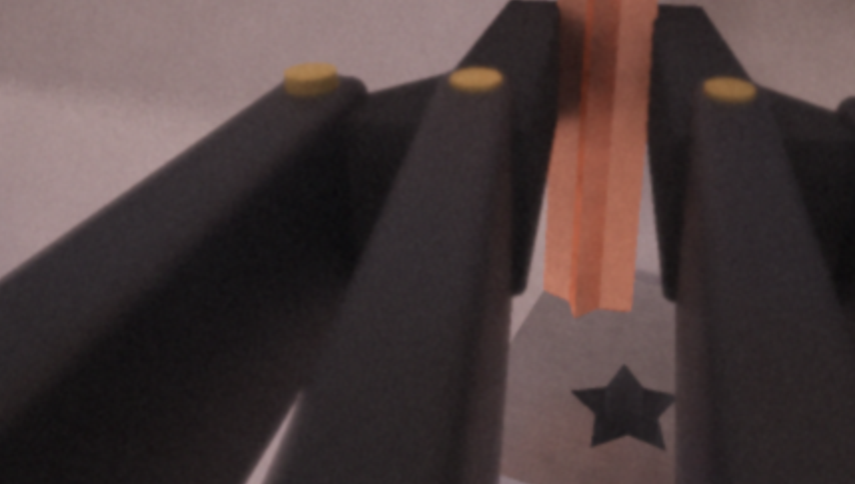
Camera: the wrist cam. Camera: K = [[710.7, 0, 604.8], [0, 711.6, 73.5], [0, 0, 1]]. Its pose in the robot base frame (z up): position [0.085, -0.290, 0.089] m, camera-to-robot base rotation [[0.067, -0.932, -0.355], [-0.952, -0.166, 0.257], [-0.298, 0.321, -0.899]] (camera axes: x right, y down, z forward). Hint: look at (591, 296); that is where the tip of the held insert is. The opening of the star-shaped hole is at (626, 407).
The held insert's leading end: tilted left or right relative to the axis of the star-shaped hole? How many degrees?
0°
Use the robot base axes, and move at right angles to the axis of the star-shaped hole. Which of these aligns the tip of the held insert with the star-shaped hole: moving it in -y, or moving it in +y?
-y
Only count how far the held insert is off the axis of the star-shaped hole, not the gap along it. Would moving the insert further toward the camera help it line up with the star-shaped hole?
Yes
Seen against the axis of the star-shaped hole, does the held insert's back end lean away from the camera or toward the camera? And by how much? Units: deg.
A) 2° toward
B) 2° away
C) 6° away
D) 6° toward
C
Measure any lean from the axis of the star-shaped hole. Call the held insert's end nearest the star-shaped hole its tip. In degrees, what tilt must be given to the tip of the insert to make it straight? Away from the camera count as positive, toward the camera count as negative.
+6°
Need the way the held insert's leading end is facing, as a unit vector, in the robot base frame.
[-0.99, -0.03, 0.10]
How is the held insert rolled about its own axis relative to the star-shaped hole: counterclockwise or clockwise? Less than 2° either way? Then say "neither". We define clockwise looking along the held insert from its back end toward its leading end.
Counterclockwise
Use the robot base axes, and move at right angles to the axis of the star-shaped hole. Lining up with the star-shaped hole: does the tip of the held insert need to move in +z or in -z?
+z
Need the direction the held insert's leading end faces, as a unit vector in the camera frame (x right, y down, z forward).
[-0.07, 0.96, 0.26]
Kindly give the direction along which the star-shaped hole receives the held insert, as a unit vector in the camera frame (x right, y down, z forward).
[-0.07, 0.93, 0.36]
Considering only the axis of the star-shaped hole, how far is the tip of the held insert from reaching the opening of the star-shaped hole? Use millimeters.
16 mm
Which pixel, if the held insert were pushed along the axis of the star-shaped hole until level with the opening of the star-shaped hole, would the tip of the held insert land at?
(585, 374)
